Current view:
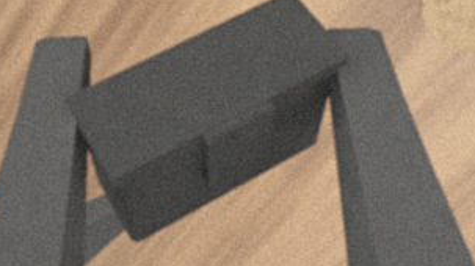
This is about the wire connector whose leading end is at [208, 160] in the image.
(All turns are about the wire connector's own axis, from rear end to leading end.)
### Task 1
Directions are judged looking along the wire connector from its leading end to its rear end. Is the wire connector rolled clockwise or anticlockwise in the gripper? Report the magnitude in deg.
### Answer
clockwise, 29°
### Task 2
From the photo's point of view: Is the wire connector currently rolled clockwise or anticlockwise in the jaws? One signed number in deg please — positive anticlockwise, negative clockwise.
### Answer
29
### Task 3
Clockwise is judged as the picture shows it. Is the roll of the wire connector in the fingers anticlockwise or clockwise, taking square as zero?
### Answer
anticlockwise
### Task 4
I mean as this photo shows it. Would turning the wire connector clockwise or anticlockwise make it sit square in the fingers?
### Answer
clockwise
